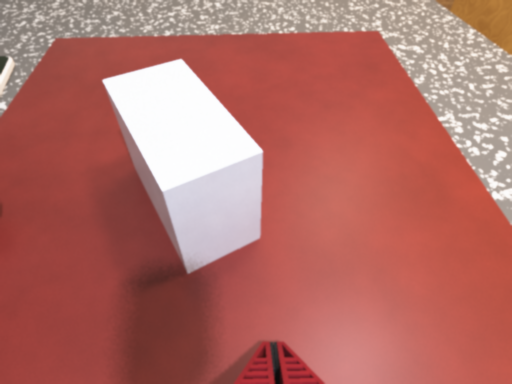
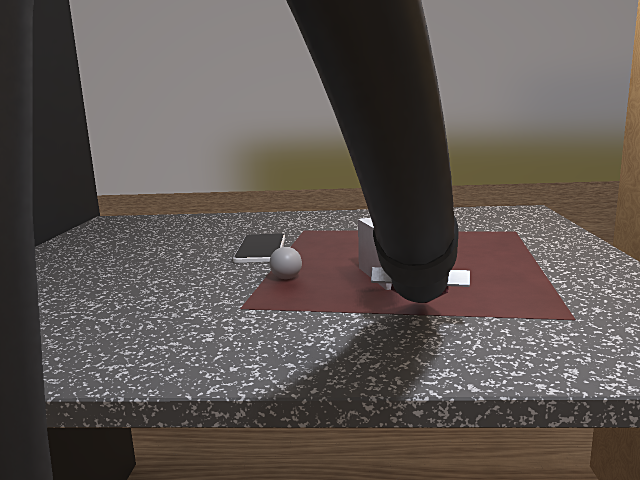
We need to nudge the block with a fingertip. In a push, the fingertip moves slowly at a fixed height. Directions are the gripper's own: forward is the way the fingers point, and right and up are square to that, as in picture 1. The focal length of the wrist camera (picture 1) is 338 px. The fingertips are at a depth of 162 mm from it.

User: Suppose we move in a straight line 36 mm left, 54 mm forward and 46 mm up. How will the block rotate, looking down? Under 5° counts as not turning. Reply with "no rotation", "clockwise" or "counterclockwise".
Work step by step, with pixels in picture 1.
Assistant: The push goes from [273, 349] to [208, 227].
In picture 1, it goes mostly up.
The center of mass is at [184, 162]. Projected to the push's height, it's at [191, 194].
The push's line passes through the center of mass.
Pushing up, through the center of mass, slides it with almost no turn.
Answer: no rotation

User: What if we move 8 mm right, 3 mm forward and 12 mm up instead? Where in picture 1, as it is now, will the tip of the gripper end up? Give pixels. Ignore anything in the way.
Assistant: [288, 322]

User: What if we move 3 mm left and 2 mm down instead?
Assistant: [266, 353]

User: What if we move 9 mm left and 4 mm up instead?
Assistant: [253, 342]

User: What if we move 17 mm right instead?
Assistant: [308, 349]
